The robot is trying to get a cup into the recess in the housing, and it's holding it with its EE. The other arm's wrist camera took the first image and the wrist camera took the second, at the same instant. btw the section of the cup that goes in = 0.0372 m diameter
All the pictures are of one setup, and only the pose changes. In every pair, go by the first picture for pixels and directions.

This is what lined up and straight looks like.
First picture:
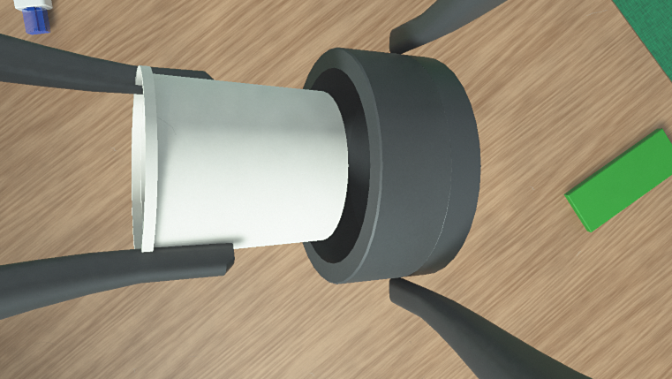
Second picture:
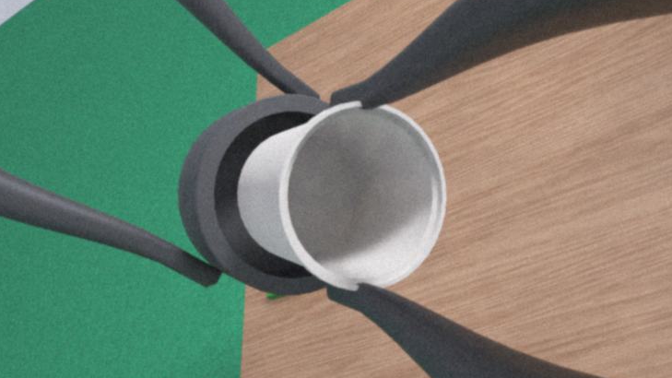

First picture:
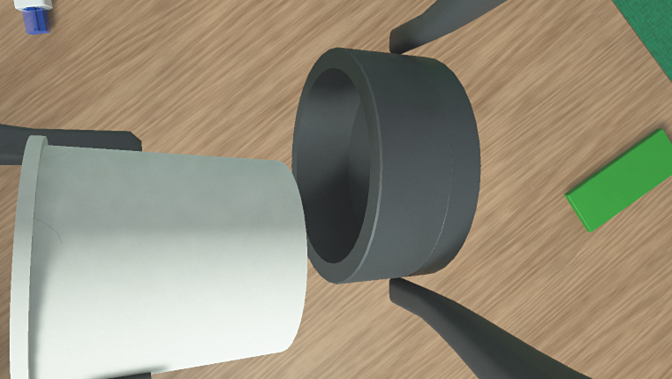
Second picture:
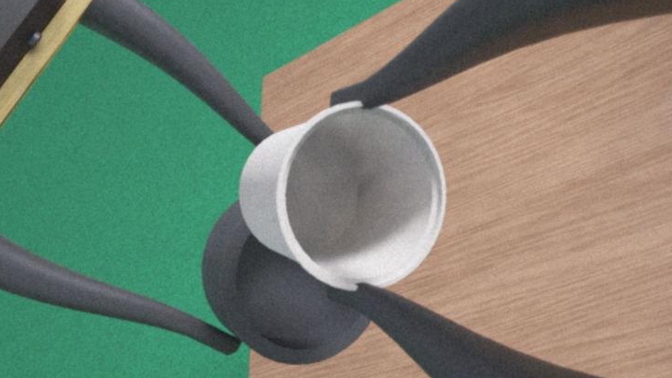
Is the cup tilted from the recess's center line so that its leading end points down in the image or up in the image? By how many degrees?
Down, 2°
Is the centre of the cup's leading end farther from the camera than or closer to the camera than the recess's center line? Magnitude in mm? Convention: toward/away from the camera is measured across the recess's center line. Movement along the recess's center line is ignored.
Closer, 22 mm
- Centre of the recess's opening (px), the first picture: (327, 165)
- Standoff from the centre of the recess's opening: 21 mm

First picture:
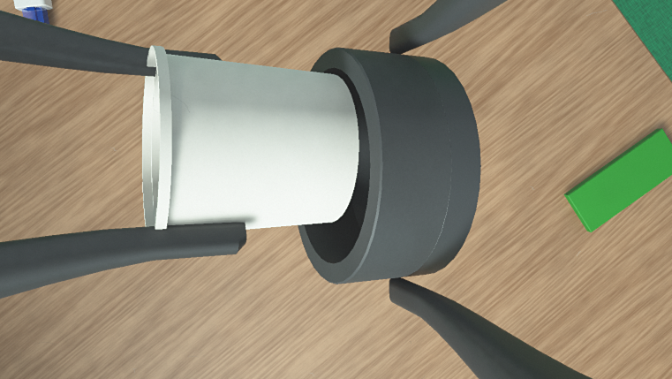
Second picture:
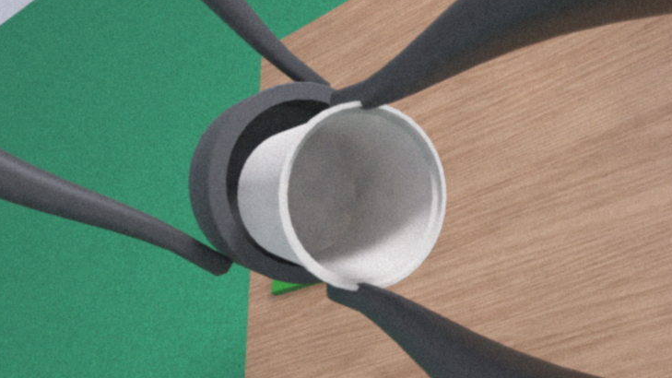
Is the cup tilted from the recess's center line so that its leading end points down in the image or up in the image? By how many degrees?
0°
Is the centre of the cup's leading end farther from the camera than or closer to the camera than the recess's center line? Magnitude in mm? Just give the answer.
0 mm
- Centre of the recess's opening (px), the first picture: (327, 165)
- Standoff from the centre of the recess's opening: 0 mm

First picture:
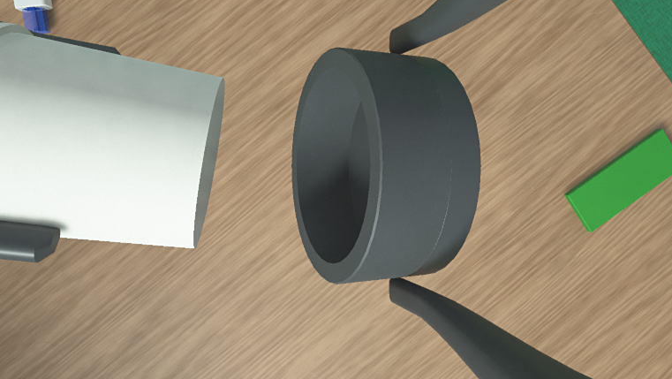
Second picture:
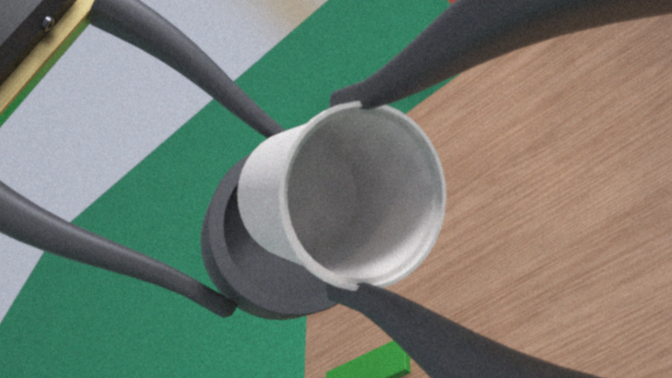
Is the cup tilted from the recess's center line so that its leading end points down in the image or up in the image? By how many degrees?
Down, 9°
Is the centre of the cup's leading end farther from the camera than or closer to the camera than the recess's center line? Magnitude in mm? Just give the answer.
Closer, 7 mm
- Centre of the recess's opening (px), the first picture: (327, 165)
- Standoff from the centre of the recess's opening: 30 mm
